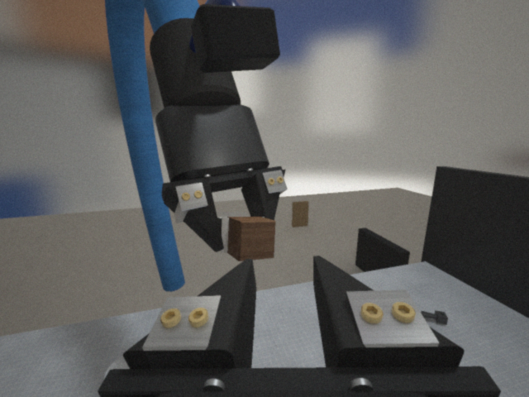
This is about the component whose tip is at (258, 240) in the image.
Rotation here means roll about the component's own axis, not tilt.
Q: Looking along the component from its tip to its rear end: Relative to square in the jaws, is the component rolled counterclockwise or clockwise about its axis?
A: Clockwise
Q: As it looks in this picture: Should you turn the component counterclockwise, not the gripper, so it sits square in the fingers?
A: Yes
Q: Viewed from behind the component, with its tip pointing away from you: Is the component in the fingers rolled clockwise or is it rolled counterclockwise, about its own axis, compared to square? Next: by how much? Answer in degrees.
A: 12° counterclockwise
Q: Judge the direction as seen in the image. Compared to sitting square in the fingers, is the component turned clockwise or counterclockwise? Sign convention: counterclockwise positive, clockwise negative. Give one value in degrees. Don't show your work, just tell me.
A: -12
